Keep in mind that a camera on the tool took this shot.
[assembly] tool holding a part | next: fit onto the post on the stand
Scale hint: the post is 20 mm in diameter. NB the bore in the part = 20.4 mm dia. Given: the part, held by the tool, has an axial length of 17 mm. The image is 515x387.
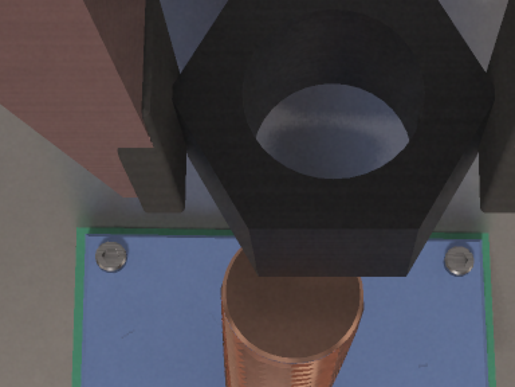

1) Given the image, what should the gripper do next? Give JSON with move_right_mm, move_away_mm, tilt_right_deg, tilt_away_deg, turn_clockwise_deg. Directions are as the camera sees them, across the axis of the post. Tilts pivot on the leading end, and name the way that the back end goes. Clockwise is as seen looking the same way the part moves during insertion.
{"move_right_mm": -1.6, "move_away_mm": -15.7, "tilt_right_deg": 5, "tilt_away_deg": 1, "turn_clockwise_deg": 0}
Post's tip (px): (293, 292)
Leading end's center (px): (332, 157)
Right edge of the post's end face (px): (359, 305)
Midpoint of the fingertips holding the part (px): (332, 155)
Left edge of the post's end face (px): (227, 279)
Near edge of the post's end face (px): (280, 356)
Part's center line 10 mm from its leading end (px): (332, 121)
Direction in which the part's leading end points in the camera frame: [0.00, 0.18, 0.98]
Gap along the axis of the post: 9.7 mm
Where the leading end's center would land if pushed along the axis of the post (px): (325, 187)
